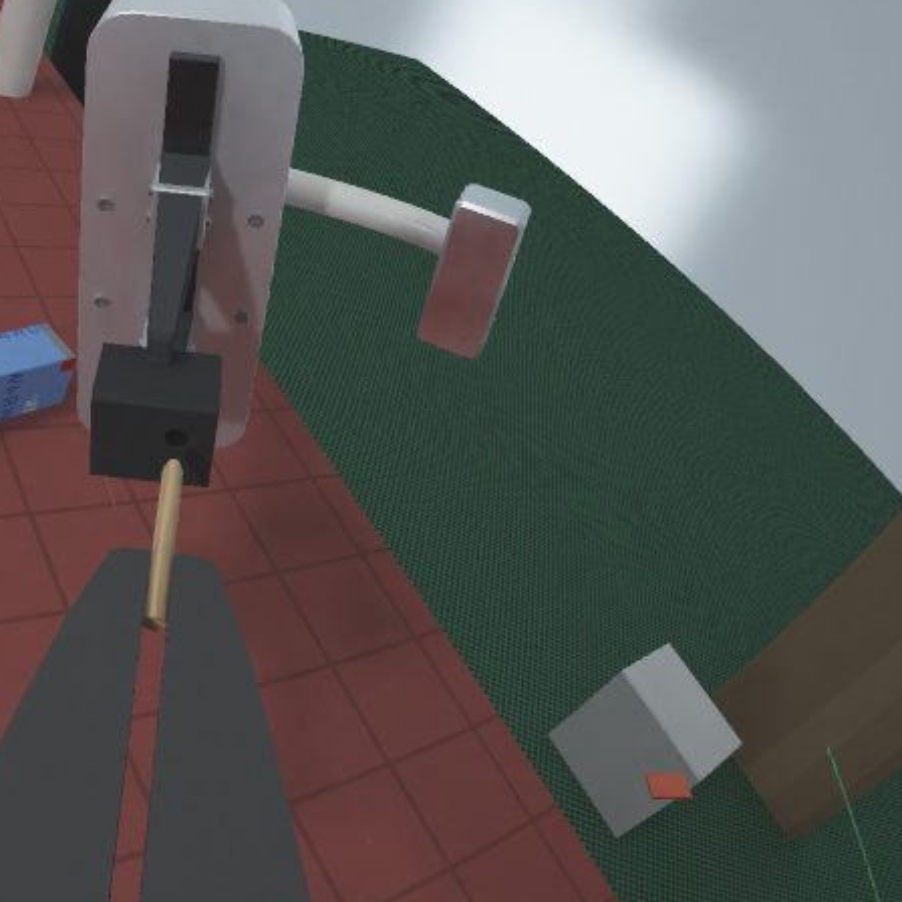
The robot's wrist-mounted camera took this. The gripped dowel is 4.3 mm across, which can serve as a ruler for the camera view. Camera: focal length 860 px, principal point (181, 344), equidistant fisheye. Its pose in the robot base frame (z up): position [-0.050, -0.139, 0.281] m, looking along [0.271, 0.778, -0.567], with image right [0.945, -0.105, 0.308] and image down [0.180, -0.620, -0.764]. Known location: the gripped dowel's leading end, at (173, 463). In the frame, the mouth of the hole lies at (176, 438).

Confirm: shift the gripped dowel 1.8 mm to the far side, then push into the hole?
Yes. It's already straight, so go ahead.

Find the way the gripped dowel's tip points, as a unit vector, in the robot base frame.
[0.19, 0.98, -0.01]

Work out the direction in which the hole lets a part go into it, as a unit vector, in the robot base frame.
[0.18, 0.98, 0.00]

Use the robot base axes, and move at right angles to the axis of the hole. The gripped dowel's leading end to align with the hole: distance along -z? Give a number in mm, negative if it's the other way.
1.7
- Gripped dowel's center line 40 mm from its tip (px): (155, 613)
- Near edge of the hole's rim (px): (177, 430)
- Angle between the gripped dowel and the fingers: 1°
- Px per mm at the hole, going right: 4.5
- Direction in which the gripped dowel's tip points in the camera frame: [0.07, -0.56, 0.82]
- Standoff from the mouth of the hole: 9.9 mm
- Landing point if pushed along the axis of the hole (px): (177, 432)
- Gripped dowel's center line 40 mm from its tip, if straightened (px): (157, 616)
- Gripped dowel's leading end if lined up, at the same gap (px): (173, 469)
